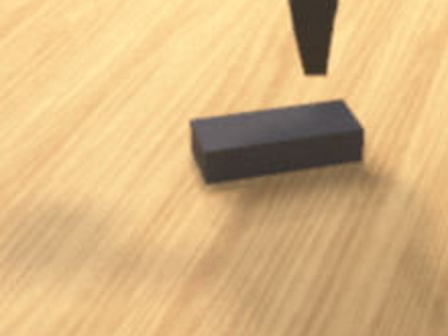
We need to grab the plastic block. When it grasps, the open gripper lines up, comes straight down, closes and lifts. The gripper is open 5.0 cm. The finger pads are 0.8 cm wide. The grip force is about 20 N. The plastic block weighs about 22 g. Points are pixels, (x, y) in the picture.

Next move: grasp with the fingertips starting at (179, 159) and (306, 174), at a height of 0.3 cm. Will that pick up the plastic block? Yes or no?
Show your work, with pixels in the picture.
Way in: clear.
The fingers overlap it by 1.2 cm from their tips.
They only catch its edge, so the first finger pushes it aside.
Answer: No
